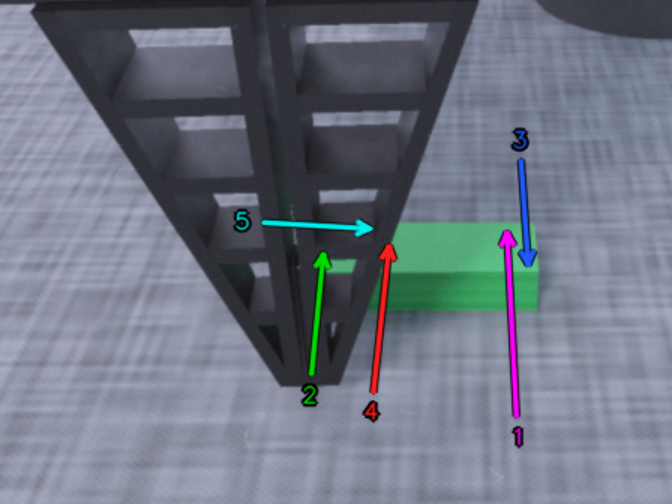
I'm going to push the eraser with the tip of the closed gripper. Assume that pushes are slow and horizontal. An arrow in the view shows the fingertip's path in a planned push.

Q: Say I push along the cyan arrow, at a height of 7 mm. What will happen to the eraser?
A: It slides along with almost no turn.
